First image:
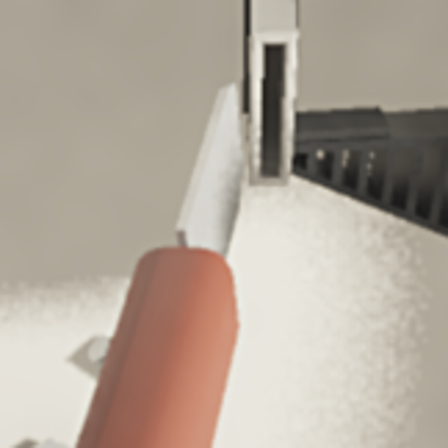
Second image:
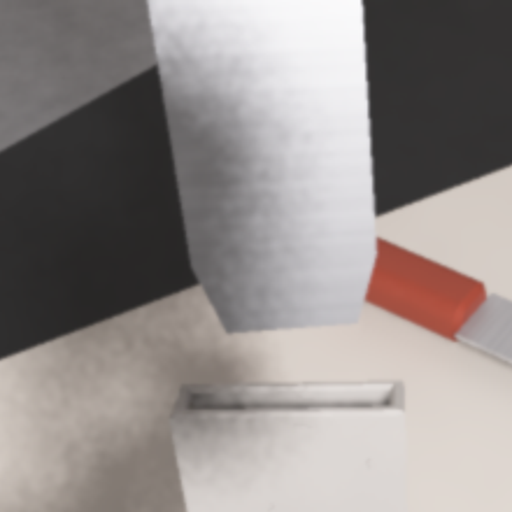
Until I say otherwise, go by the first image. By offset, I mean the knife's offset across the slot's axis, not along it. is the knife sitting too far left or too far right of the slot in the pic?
too far left

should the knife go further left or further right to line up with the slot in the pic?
further right

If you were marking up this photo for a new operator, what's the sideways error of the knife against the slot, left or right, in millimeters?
Left, 6 mm

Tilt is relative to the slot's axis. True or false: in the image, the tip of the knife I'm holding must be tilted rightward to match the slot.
False

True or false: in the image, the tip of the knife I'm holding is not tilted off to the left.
True

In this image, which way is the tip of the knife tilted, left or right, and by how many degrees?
Right, 7.6 degrees

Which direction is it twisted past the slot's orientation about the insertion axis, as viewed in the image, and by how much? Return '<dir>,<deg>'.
counterclockwise,5.8

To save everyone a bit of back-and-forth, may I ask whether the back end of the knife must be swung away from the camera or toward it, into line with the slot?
Toward
